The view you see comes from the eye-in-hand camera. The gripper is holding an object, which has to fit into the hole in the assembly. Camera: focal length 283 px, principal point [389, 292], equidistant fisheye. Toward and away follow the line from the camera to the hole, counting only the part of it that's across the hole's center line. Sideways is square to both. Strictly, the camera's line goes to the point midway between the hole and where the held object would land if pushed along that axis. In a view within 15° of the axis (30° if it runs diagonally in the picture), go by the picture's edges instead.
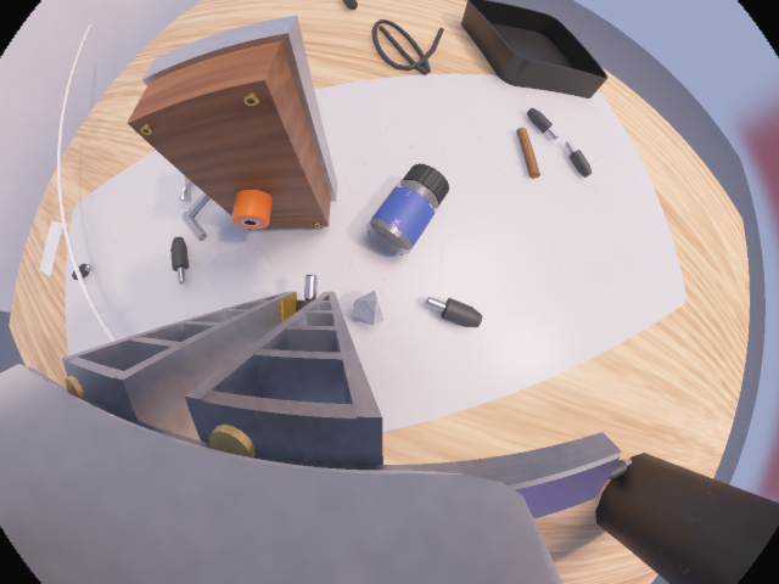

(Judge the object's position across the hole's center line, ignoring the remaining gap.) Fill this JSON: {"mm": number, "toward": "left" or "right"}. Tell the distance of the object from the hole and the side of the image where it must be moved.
{"mm": 29, "toward": "left"}
